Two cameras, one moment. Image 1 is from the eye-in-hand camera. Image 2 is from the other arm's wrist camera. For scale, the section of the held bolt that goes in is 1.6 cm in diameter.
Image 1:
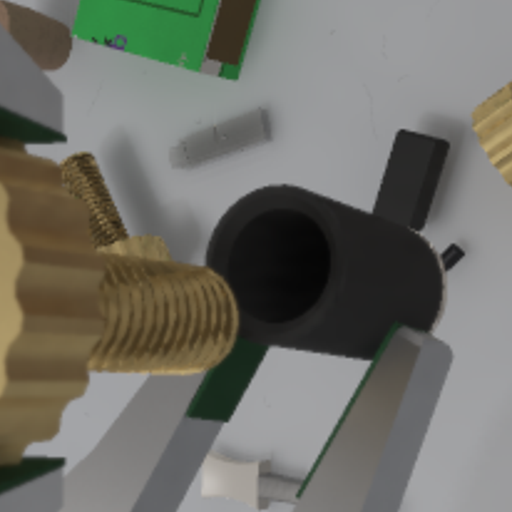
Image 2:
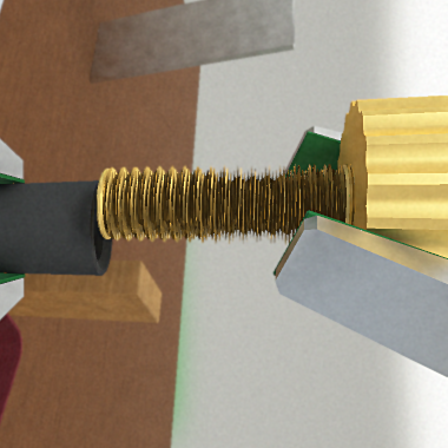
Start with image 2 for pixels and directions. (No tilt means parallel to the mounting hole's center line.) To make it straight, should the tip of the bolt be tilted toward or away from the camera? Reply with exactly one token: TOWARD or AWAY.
TOWARD
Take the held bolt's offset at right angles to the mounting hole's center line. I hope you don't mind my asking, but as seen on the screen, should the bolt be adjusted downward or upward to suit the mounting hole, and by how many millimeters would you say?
Downward, 5.5 mm
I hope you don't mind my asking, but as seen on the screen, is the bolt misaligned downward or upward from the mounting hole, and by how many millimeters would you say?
Upward, 5.5 mm
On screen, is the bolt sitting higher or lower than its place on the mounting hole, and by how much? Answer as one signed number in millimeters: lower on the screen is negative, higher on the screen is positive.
+5.5 mm
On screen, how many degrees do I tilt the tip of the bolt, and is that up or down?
2°, down
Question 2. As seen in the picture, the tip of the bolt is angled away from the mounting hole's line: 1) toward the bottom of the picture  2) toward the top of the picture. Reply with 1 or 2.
2
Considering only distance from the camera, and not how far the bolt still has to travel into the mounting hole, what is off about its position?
It is too close to the camera
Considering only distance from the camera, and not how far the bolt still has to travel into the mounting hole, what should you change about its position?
Move it farther from the camera
